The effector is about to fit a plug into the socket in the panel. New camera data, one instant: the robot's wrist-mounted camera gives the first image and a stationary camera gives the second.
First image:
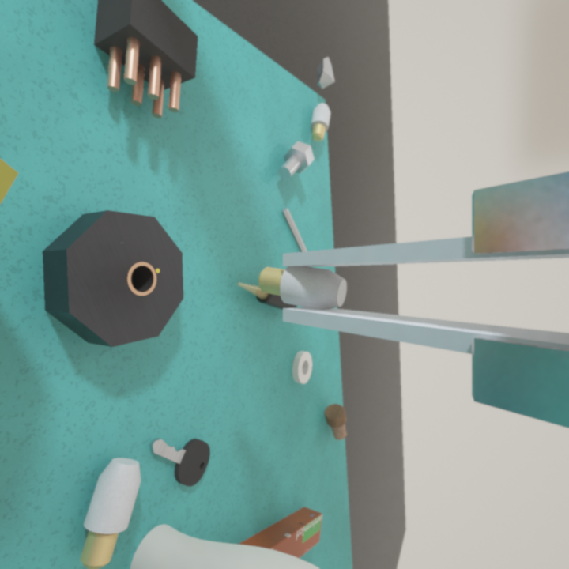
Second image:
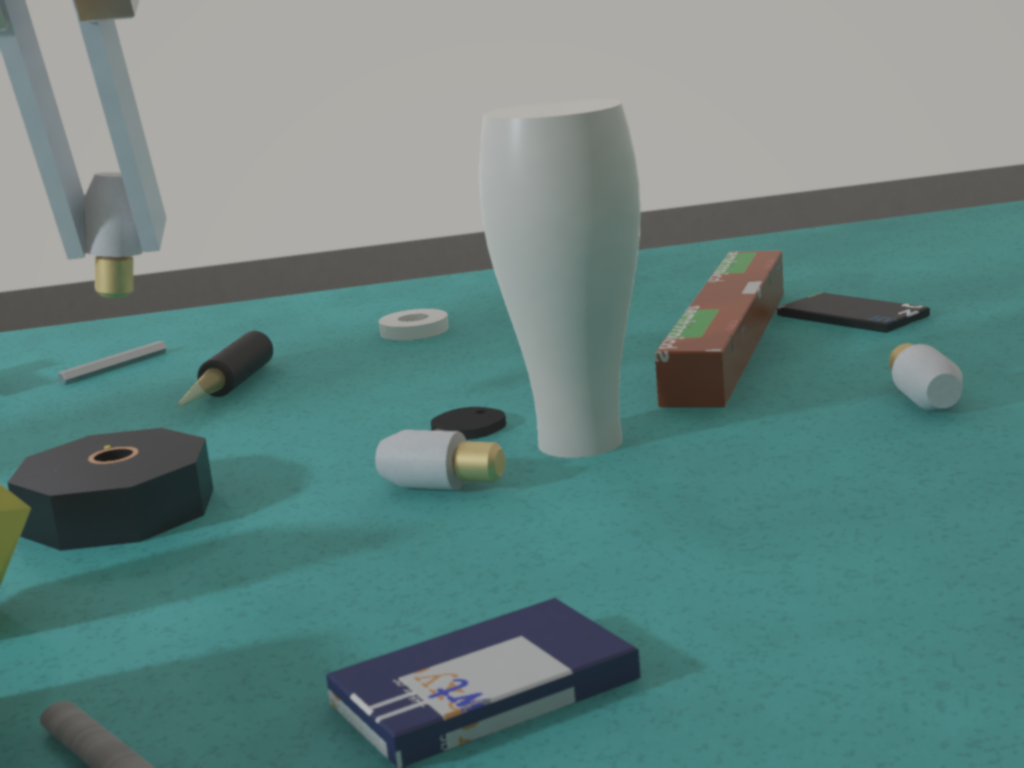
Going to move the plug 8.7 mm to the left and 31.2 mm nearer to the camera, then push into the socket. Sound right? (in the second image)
Not yet. Tilt the plug's tail end 9° to the left, pivoting on its tip. Then make that move, and slide it straight in.
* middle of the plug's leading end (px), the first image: (262, 279)
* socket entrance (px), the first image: (142, 278)
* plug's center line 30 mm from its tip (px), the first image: (322, 289)
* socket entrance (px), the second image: (113, 455)
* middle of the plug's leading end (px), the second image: (114, 295)
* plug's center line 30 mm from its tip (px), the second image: (113, 202)
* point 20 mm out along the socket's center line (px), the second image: (102, 393)
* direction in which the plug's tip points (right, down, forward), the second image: [-0.05, 0.97, 0.23]
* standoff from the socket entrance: 43.3 mm
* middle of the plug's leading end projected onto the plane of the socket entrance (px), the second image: (136, 423)
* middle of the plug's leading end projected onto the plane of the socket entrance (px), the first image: (194, 278)
